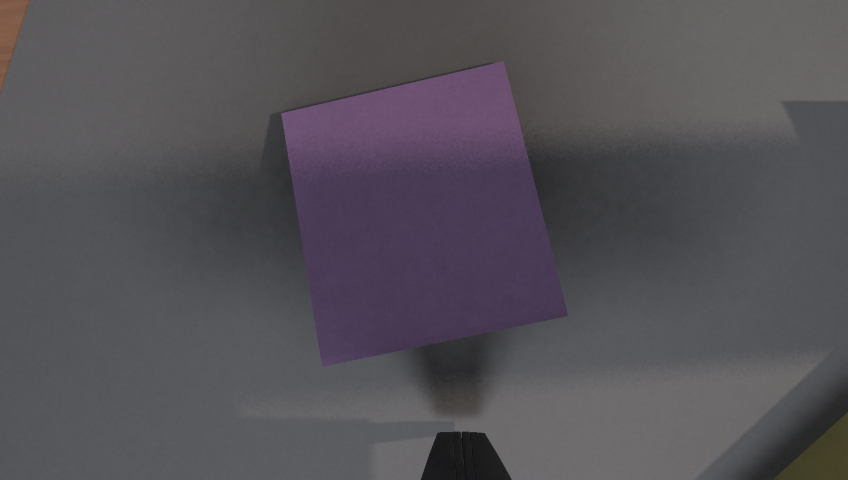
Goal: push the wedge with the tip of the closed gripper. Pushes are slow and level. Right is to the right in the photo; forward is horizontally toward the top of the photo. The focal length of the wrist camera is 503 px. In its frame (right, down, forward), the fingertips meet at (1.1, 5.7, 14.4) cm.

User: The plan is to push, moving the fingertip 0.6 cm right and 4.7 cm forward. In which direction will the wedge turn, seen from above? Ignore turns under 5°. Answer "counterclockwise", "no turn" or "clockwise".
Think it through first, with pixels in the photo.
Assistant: The push goes from (460, 437) to (485, 277).
In the photo, it goes mostly up.
The center of mass is at (423, 236).
The push's line passes right of the center of mass.
Pushing up, right of the center of mass, turns it counterclockwise.
Answer: counterclockwise

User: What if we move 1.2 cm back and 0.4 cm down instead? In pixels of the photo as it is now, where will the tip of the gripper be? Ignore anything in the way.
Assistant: (459, 466)
